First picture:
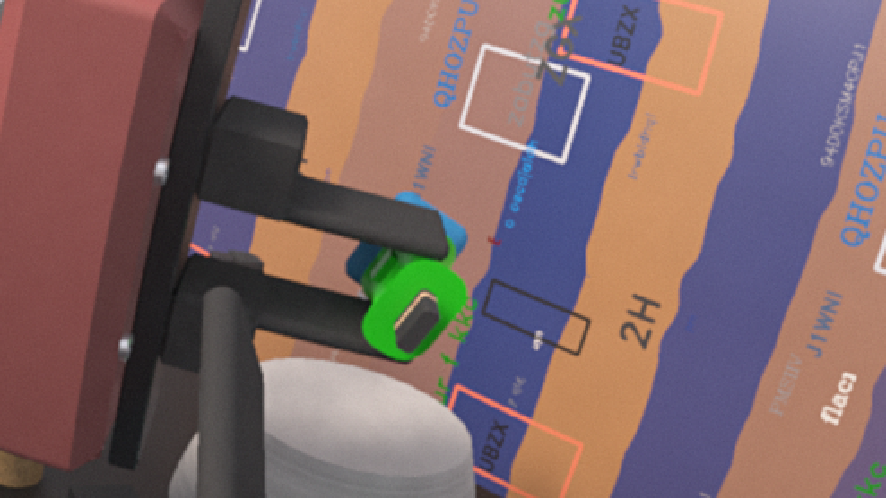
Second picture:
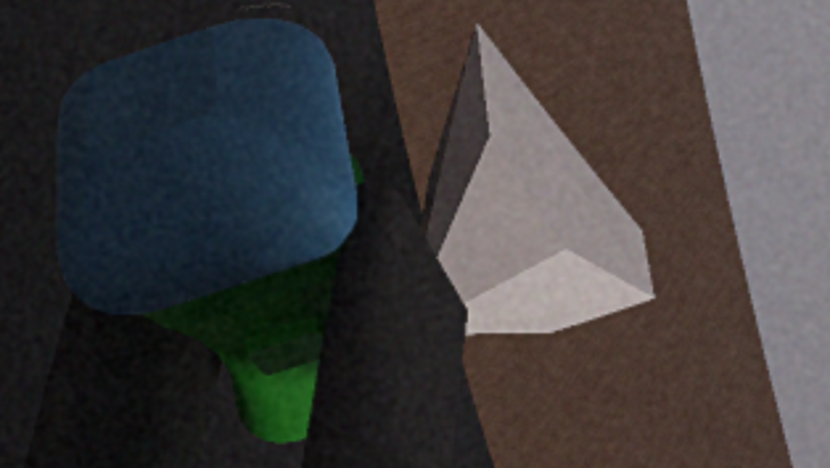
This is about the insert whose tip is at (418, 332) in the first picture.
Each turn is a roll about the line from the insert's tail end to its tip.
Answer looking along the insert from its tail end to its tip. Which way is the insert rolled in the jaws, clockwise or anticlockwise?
anticlockwise

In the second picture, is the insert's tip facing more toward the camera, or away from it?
away
